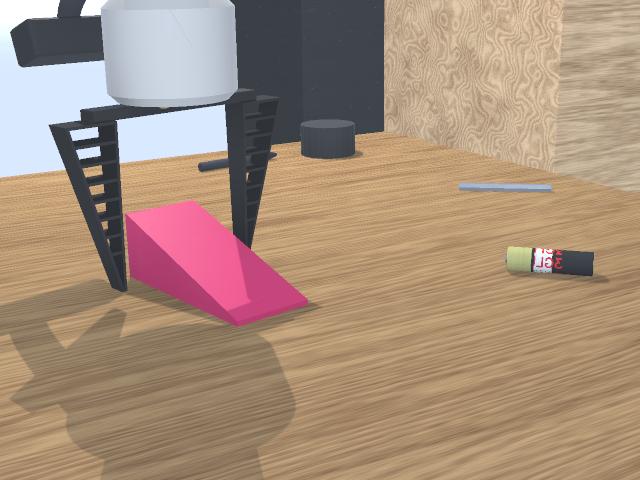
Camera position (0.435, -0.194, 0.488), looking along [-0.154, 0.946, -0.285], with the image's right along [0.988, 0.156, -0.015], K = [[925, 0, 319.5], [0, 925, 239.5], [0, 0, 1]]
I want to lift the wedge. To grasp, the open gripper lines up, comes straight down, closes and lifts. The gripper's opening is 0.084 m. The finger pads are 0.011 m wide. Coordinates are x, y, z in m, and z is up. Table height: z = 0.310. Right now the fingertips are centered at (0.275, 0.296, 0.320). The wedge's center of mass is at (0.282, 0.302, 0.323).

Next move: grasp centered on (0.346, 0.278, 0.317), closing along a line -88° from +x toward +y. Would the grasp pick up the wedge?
No.
